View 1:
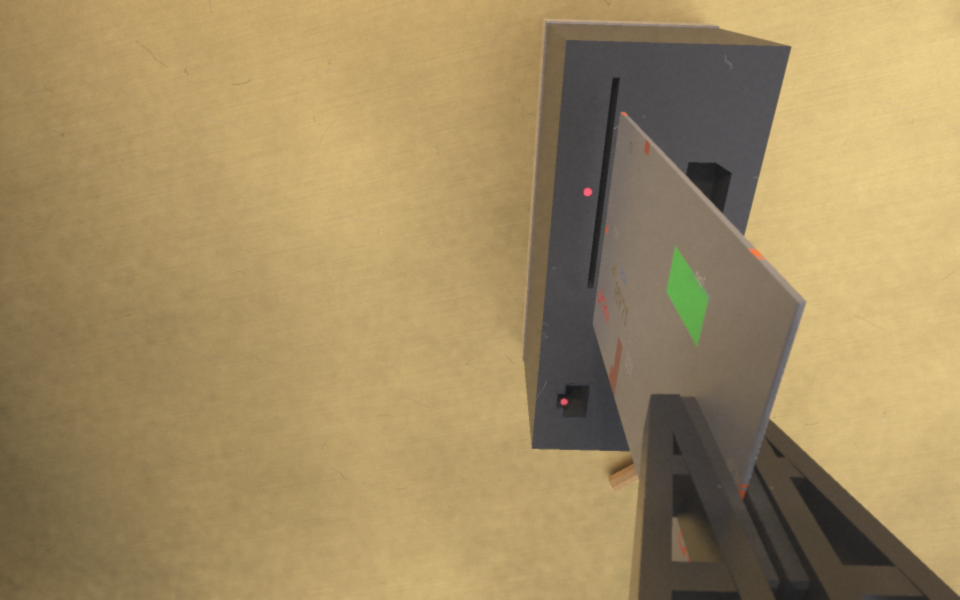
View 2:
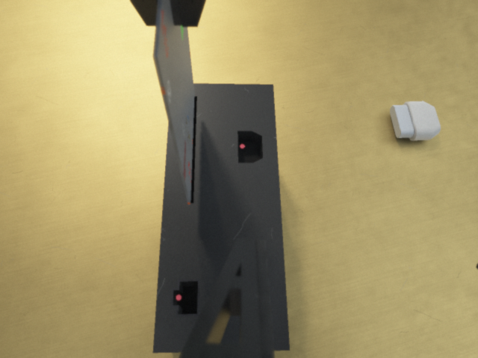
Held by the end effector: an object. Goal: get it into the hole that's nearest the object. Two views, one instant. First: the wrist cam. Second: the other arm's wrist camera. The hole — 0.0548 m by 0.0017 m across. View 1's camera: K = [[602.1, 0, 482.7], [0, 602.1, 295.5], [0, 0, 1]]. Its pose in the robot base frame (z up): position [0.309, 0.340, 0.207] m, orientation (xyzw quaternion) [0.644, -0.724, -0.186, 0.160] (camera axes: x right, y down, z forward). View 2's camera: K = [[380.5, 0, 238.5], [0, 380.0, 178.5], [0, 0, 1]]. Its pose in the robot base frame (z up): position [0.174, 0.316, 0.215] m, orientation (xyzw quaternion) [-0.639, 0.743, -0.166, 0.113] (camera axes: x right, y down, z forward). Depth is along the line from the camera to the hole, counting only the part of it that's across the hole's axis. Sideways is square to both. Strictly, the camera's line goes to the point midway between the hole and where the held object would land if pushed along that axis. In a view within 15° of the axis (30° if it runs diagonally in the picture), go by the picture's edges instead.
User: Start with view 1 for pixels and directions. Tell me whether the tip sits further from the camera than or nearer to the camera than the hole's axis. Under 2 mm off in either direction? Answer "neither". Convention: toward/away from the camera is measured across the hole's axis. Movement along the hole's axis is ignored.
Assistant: further
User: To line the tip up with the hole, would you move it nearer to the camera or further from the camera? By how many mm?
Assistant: nearer, 4.4 mm
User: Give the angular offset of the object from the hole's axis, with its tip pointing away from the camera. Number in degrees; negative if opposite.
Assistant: 0
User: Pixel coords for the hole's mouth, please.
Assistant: (602, 192)
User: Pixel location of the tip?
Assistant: (607, 227)
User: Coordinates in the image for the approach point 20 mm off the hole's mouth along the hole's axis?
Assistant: (617, 221)
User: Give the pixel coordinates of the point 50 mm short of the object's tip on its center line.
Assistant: (658, 339)
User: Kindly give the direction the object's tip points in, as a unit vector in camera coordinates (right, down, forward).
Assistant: [0.01, -0.48, 0.88]
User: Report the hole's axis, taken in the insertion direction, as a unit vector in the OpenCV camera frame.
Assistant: [0.01, -0.48, 0.88]
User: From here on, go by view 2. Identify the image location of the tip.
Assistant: (191, 145)
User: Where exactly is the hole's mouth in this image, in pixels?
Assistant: (193, 146)
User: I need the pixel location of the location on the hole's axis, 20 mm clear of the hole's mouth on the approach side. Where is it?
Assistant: (190, 123)
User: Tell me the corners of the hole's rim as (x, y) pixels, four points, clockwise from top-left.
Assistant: (193, 97), (197, 97), (193, 201), (189, 201)
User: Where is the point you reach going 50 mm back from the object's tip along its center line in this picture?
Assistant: (180, 67)
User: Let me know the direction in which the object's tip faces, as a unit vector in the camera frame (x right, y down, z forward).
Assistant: [-0.04, 0.39, 0.92]
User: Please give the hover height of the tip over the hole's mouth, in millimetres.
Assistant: 10.7 mm
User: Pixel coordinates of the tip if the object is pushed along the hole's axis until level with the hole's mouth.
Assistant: (193, 156)
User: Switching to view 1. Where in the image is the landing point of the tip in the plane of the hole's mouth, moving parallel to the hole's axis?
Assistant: (599, 211)
